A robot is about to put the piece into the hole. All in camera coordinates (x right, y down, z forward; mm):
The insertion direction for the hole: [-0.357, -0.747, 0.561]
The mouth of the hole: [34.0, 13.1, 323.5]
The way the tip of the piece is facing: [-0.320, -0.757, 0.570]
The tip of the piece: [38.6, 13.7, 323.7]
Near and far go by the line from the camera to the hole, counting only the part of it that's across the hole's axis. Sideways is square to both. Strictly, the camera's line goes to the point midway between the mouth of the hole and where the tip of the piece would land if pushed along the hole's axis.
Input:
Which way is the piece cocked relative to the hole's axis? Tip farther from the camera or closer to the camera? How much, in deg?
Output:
0.9° farther
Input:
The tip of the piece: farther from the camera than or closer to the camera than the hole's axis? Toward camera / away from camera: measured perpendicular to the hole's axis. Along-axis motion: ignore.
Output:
farther
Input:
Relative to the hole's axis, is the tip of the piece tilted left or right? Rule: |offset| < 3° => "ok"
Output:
ok
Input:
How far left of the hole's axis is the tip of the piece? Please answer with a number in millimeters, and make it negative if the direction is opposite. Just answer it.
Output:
-3.7
